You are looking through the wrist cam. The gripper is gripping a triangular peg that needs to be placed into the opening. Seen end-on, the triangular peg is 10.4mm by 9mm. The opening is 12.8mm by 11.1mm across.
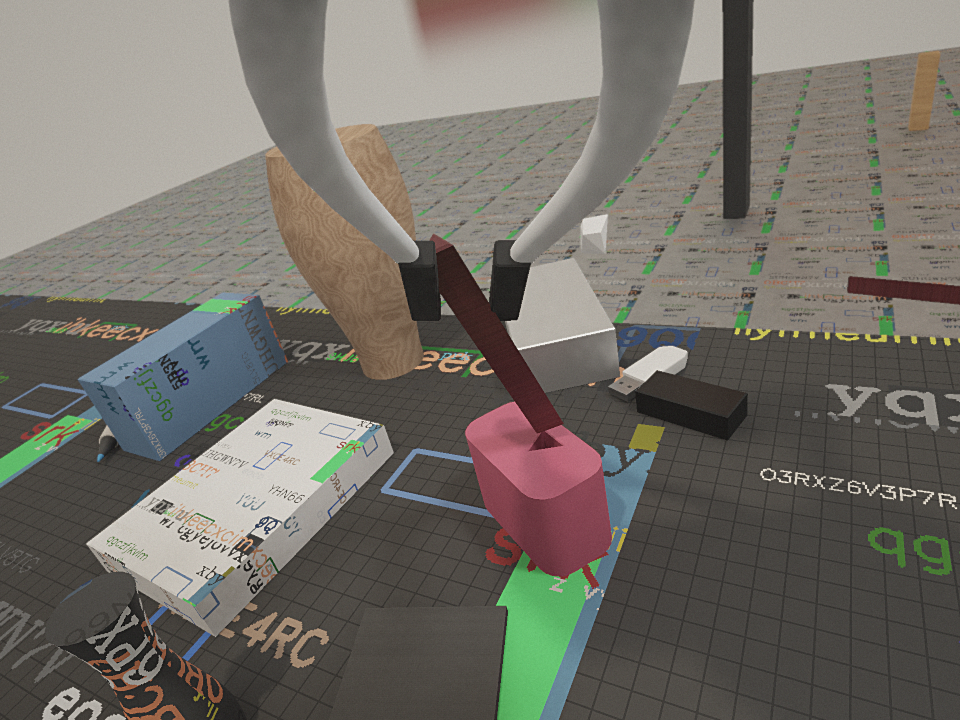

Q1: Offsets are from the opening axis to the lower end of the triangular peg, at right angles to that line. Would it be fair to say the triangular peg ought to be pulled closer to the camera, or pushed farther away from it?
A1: pulled
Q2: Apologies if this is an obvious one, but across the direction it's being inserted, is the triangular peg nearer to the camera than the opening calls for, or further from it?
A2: further
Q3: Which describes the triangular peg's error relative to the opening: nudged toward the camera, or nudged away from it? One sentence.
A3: It's nudged away from the camera.
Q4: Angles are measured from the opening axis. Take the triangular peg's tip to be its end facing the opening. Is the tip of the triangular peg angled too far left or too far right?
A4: Too far right
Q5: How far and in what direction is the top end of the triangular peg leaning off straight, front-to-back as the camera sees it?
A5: 17° toward the camera
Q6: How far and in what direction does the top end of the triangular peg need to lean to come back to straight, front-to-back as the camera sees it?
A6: 17° away from the camera
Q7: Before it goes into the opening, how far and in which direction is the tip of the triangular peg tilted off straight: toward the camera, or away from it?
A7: 17° away from the camera
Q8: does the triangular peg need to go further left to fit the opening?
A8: yes
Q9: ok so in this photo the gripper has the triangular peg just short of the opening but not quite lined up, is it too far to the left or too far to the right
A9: too far to the right
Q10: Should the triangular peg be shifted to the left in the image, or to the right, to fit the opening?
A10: It should be shifted to the left.
